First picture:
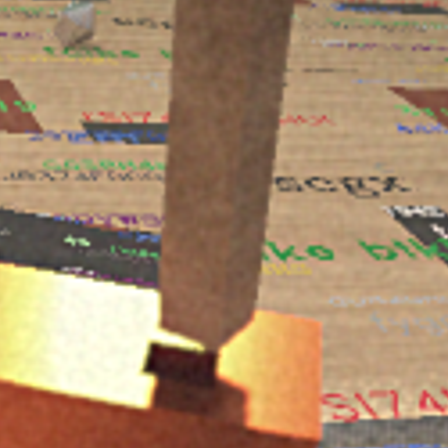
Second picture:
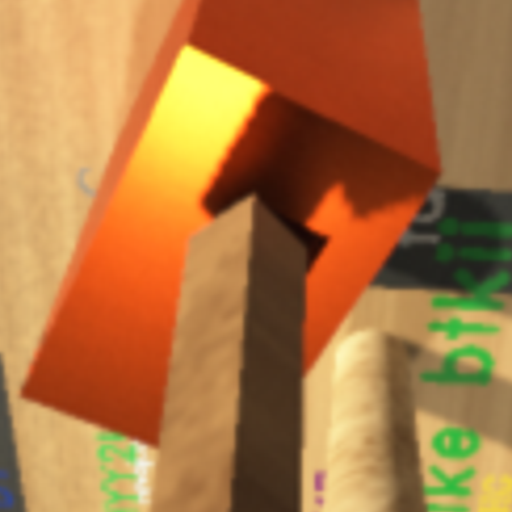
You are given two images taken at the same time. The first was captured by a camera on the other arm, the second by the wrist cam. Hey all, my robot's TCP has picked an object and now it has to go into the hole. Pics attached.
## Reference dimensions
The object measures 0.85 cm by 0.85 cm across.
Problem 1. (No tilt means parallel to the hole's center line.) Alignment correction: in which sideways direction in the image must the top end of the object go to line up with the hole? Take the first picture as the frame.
Right

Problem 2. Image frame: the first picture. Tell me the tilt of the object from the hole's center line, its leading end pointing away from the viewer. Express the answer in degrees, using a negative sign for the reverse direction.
5

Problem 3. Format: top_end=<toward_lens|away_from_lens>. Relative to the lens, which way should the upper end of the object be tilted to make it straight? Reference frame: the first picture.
top_end=away_from_lens

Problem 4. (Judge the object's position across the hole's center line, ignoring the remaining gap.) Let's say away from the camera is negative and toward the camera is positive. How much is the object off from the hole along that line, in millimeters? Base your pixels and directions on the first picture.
-4 mm

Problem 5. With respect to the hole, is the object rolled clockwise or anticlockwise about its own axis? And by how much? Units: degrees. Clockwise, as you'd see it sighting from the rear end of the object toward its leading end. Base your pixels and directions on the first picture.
clockwise, 25°

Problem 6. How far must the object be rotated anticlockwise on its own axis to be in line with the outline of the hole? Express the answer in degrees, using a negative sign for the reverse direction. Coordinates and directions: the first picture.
25

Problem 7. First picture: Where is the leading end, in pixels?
[205, 325]

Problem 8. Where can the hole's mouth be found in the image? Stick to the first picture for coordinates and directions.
[181, 363]

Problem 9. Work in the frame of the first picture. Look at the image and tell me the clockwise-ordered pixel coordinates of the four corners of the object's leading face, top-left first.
[156, 330], [193, 300], [254, 321], [218, 353]

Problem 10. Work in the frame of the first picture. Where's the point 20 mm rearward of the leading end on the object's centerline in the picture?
[220, 164]

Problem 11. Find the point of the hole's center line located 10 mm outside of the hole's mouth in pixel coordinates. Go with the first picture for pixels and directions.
[196, 286]

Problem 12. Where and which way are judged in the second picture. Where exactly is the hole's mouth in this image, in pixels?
[273, 252]

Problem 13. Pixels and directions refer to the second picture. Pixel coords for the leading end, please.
[247, 242]

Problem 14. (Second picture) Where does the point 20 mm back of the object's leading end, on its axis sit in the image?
[236, 385]

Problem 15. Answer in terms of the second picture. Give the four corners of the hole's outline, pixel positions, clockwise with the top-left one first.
[253, 201], [332, 237], [292, 300], [216, 266]

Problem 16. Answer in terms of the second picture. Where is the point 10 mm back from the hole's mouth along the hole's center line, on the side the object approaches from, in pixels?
[267, 306]

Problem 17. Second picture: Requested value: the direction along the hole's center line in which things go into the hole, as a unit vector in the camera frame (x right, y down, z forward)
[0.00, -0.58, 0.81]

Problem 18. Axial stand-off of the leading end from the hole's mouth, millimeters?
4 mm

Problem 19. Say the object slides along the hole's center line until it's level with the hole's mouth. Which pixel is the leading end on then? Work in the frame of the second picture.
[250, 224]

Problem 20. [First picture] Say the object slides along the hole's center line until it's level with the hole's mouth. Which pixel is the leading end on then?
[200, 351]

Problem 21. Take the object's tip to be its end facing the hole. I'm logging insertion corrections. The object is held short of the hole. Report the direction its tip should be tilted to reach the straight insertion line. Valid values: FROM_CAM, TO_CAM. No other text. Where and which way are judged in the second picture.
FROM_CAM
